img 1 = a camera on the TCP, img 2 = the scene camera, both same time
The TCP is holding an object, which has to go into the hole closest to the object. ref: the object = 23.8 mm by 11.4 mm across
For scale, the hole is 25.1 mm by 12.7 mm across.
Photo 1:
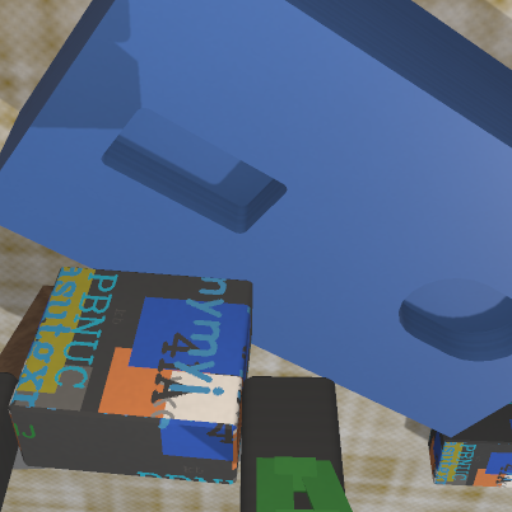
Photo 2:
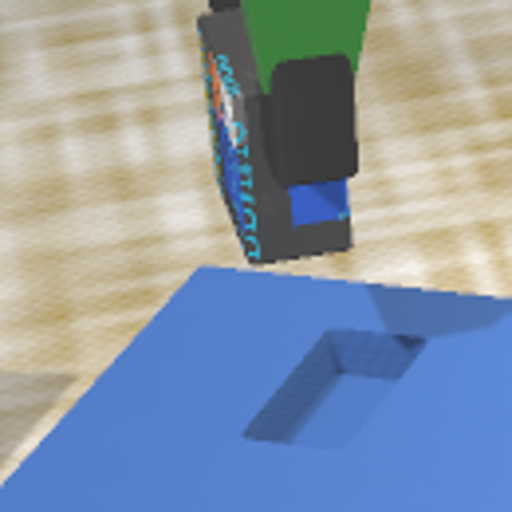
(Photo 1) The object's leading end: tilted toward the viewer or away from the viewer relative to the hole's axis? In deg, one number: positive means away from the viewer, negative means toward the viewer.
+1

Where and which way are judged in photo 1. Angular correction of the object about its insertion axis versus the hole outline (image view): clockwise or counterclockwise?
clockwise

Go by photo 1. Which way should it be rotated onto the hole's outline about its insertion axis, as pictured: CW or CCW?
CW

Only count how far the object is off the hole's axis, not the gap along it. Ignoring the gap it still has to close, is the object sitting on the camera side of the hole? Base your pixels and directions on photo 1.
No

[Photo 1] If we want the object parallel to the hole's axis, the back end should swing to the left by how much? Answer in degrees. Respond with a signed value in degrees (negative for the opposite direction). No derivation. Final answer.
-2

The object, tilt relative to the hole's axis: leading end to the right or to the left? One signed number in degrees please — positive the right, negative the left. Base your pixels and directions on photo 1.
+2
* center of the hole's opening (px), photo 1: (194,174)
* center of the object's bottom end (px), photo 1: (158,302)
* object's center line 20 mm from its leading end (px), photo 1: (124,448)
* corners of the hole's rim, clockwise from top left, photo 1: (141,104), (290,188), (241,236), (98,161)
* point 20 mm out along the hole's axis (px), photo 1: (177,281)
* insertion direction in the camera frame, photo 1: [0.05, -0.62, 0.78]
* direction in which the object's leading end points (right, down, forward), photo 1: [0.09, -0.60, 0.80]
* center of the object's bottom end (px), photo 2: (283,214)
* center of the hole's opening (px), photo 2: (336,387)
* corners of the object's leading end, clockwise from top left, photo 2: (215,180), (315,164), (355,251), (249,268)
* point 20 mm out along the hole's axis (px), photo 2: (315,228)
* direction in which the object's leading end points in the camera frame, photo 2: [0.06, 0.90, 0.43]
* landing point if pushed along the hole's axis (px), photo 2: (305,382)
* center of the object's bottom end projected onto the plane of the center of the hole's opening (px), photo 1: (179,189)

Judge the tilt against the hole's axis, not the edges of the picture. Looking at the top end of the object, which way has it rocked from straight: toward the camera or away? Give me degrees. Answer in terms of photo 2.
Away from the camera, 2°

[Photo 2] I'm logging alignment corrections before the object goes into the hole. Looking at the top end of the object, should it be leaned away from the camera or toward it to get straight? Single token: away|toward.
toward

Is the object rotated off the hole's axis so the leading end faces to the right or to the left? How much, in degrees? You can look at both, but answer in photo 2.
left, 1°
